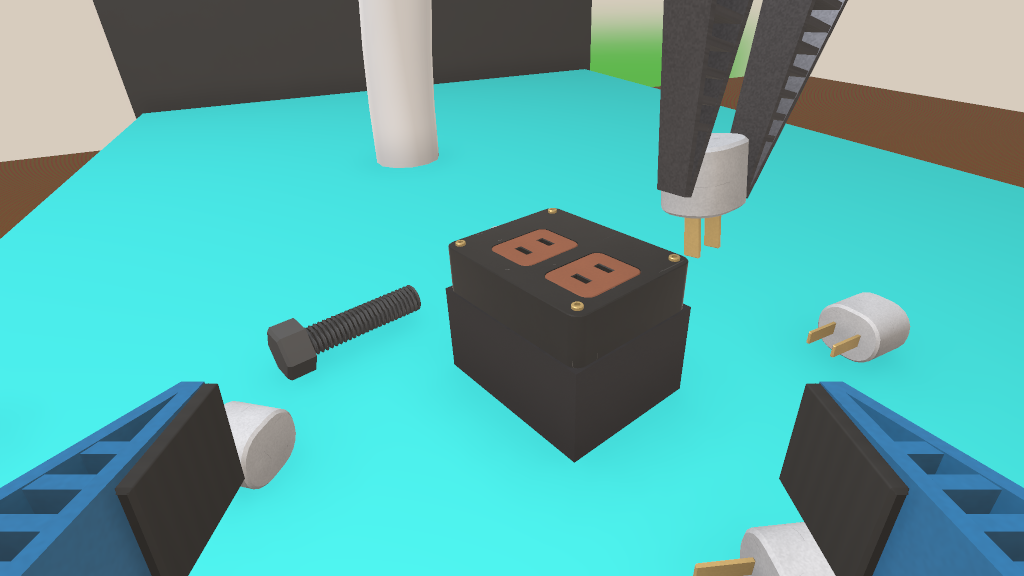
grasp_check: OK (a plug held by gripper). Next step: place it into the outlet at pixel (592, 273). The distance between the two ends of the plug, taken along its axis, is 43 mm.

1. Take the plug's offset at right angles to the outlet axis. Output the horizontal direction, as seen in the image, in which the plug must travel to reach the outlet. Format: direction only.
left

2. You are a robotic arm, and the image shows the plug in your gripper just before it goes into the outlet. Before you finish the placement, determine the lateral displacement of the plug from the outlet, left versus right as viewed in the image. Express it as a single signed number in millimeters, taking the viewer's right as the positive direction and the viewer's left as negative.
+40.9 mm

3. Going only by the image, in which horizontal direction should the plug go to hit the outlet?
Leftward

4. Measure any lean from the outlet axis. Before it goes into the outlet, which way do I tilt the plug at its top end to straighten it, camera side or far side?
Camera side

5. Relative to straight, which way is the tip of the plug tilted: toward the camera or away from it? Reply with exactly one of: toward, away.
toward

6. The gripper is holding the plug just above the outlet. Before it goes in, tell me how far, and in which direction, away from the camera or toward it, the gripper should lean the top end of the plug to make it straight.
4 degrees, toward the camera

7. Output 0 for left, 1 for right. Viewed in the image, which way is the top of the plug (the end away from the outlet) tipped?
0

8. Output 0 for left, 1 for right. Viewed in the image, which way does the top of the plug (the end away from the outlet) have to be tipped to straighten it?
1

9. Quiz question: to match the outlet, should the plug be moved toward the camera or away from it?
Toward it

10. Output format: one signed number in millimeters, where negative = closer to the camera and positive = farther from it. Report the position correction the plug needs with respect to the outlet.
-12.0

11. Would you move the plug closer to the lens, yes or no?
Yes
